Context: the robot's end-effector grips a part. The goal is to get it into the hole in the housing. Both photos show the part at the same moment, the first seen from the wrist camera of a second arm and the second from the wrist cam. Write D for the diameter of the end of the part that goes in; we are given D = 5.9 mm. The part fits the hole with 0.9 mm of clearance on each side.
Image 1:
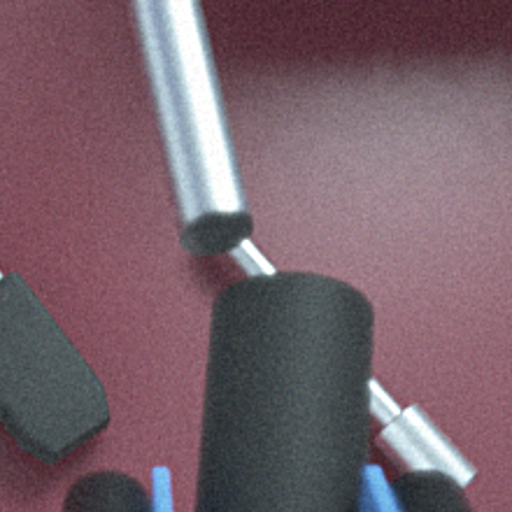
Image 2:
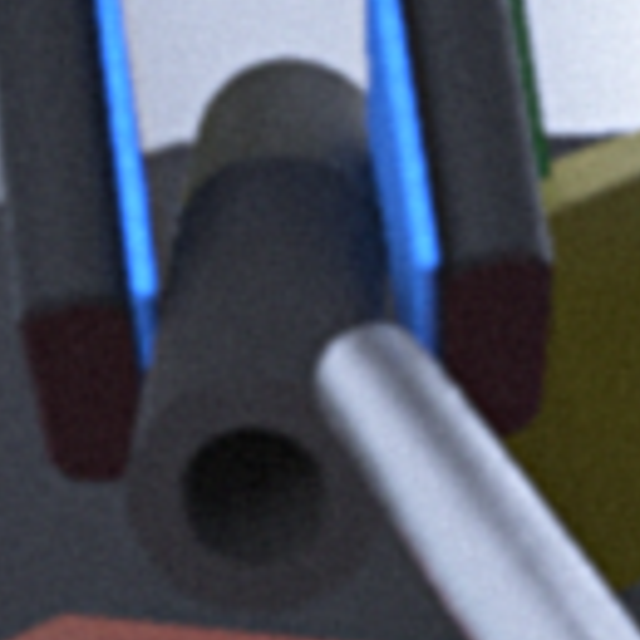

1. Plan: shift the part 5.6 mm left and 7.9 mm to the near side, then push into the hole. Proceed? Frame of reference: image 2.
No. That move goes the wrong way. Swing the part's back end 15° left, pivoting on its tip. Shift the part 5.6 mm left and 7.9 mm to the far side. Then push it straight in.

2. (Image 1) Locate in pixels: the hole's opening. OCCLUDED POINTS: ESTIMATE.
(292,316)

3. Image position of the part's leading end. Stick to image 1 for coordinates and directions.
(216,232)

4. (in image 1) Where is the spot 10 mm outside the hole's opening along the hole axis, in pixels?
(298,212)

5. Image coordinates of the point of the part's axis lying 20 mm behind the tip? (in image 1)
(170,33)

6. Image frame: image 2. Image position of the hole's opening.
(254,497)

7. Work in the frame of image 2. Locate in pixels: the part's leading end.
(374,382)

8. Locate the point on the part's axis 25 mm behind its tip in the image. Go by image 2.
(520,591)

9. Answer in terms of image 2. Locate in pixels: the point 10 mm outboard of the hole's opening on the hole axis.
(245,578)

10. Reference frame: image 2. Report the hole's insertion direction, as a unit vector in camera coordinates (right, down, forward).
[-0.05, -0.52, 0.85]

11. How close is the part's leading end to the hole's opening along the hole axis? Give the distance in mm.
2.7 mm

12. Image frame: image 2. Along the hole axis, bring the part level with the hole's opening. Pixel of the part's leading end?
(374,362)

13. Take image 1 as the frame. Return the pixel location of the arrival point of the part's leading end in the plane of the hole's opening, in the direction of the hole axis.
(214,262)

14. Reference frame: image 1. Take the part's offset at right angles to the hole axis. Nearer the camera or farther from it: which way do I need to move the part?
Farther from it.
